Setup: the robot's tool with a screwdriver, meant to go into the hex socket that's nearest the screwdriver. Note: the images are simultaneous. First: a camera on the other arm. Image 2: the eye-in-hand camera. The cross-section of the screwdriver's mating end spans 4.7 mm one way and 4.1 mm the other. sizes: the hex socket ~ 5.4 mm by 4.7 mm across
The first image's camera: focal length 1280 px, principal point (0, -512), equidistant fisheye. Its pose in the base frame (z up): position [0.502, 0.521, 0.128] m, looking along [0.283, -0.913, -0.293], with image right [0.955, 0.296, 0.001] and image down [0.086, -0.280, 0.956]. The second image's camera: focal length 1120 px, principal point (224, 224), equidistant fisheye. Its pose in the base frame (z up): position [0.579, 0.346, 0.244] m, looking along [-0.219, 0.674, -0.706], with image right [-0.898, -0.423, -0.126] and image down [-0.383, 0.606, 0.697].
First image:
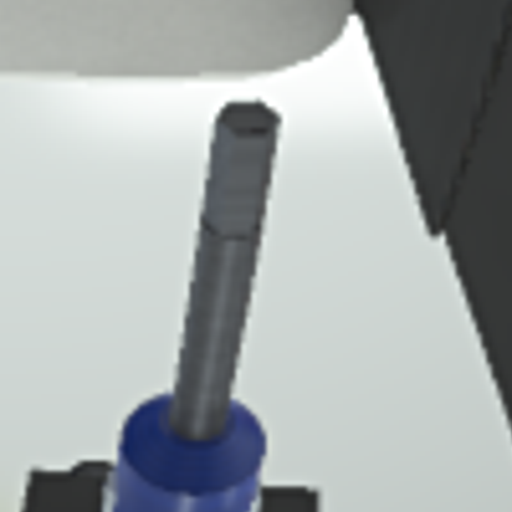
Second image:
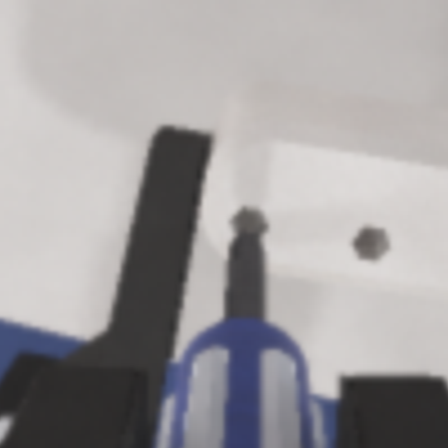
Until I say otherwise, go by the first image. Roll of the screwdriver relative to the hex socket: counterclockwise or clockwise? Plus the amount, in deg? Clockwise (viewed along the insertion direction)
Hard to tell from this view: somewhere between 22° clockwise and 9° counterclockwise. I'd look again from closer, or from another side.
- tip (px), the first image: (248, 113)
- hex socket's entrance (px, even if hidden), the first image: (254, 41)
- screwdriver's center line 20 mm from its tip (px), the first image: (217, 307)
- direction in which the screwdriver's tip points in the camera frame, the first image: [0.02, -0.98, -0.18]
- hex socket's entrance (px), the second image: (248, 225)
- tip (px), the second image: (247, 246)
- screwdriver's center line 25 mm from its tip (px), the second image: (245, 325)
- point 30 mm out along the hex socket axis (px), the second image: (246, 313)
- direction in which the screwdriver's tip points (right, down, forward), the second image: [0.03, -0.31, 0.95]
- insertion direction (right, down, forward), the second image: [0.03, -0.31, 0.95]
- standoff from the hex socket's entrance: 5.5 mm
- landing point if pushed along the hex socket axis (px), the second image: (247, 233)
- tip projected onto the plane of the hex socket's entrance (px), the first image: (257, 51)
